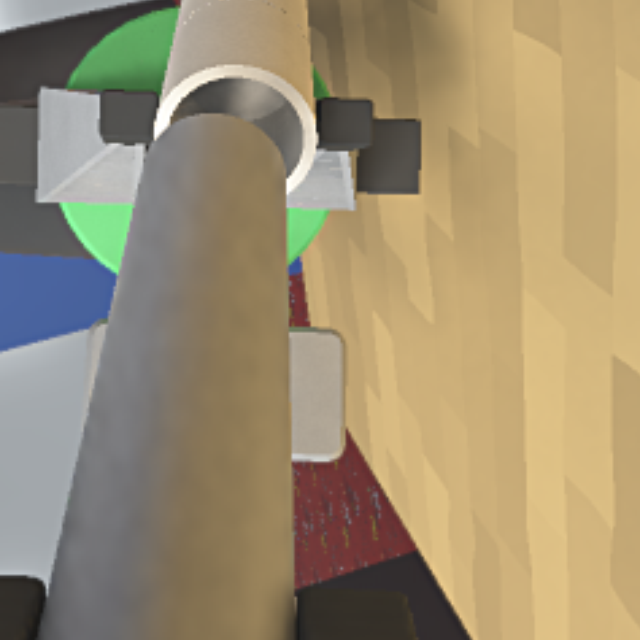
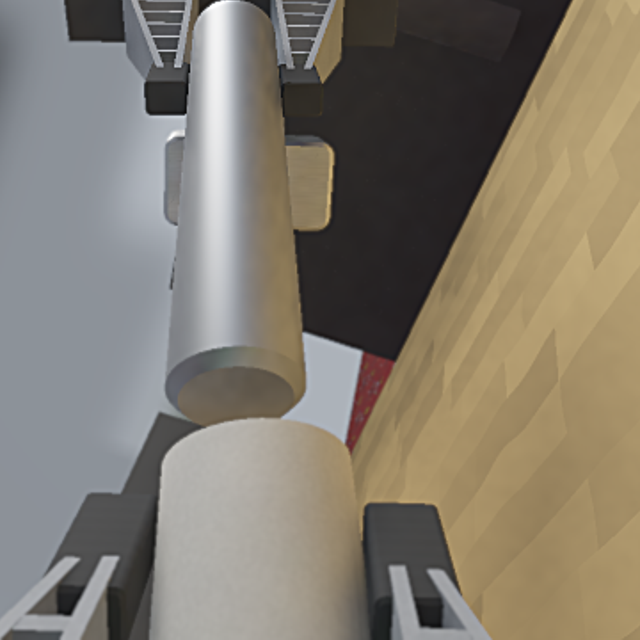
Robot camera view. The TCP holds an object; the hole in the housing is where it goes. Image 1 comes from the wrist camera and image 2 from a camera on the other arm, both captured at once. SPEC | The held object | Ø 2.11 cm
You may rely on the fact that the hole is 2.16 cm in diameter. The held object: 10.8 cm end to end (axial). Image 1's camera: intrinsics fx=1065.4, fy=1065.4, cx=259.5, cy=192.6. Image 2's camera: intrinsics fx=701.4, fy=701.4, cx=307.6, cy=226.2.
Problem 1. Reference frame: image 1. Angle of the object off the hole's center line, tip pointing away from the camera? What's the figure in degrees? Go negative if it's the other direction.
0
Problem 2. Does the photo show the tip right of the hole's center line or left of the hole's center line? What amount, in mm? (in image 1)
left, 3 mm
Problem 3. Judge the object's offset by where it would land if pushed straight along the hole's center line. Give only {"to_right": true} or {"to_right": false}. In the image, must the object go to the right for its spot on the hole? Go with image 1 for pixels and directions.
{"to_right": true}
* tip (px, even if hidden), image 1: (214, 171)
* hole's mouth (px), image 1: (235, 140)
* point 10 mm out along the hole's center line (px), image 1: (233, 171)
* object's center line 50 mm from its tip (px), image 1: (192, 398)
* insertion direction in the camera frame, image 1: [0.01, -0.50, 0.87]
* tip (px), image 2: (236, 400)
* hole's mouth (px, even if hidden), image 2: (257, 468)
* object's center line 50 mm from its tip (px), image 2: (235, 180)
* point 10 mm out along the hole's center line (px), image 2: (255, 404)
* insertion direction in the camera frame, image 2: [0.08, 0.69, -0.72]
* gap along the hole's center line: 11 mm
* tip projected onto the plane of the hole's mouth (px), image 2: (237, 469)
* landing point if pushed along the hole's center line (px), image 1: (217, 138)
